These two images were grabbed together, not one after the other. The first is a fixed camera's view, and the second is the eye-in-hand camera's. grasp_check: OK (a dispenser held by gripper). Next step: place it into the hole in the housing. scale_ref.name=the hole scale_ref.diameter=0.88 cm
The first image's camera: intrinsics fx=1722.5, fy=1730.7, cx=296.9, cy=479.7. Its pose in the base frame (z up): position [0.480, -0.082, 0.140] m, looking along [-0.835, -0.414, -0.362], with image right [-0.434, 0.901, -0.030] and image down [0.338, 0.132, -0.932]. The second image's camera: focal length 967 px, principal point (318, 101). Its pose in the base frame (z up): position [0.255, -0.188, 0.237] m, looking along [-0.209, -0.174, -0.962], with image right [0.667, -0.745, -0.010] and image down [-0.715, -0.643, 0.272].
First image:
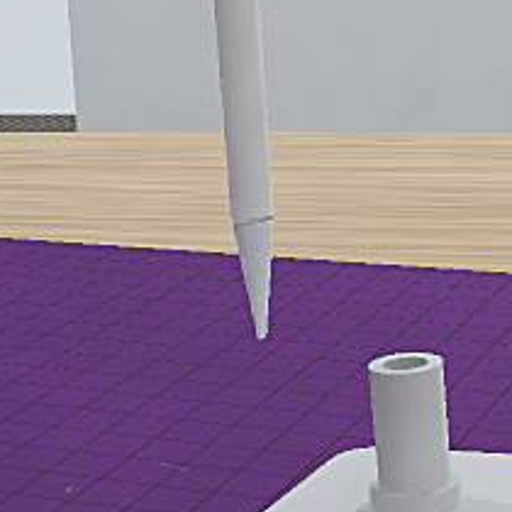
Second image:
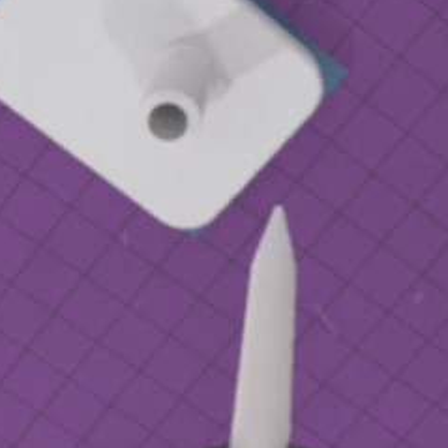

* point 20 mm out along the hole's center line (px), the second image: (157, 157)
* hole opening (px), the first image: (405, 363)
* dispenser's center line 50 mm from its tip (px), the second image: (267, 353)
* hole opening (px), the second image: (167, 122)
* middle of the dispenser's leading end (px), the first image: (261, 337)

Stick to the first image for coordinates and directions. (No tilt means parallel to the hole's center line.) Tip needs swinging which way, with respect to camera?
Away from the camera.

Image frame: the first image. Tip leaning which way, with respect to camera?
Toward the camera.
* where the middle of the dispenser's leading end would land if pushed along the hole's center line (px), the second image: (278, 200)
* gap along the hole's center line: 4.8 mm
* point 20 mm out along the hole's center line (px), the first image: (397, 260)
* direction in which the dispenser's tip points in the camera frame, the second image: [0.00, -0.38, 0.93]
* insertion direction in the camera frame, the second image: [-0.05, -0.32, 0.95]

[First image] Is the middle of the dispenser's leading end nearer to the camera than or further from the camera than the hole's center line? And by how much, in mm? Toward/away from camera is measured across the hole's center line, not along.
further, 11.6 mm

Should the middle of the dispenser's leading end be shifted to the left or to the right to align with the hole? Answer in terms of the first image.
right

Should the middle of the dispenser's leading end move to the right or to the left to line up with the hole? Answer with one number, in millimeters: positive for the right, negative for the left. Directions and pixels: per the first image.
27.4
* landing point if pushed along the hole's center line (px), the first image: (264, 361)
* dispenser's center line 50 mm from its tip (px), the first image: (242, 78)
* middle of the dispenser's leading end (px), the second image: (278, 209)

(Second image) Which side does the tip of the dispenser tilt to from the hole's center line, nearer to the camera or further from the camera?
nearer

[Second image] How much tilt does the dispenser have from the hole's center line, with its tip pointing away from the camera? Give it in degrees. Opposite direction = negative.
-3.8
